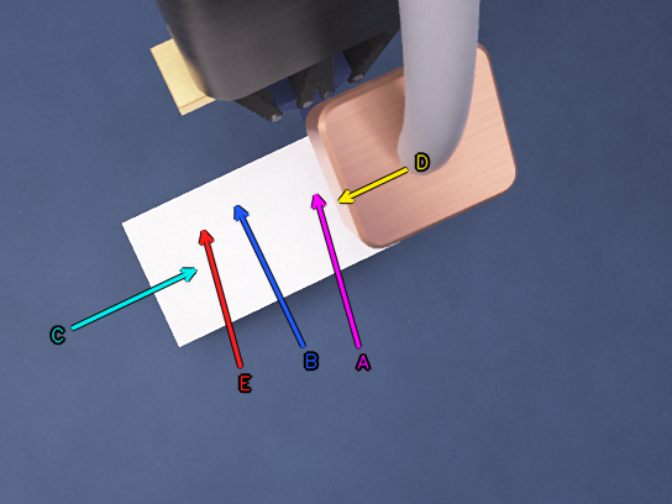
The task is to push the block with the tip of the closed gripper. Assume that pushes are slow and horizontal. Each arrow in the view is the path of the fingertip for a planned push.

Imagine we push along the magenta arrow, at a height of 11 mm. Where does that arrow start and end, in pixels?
From (358, 346) to (316, 196)

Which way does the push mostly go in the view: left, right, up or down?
up

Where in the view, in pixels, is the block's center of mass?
(265, 237)

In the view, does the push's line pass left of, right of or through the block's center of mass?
Right of it

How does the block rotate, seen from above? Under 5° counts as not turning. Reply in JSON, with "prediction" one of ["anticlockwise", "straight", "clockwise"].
{"prediction": "anticlockwise"}
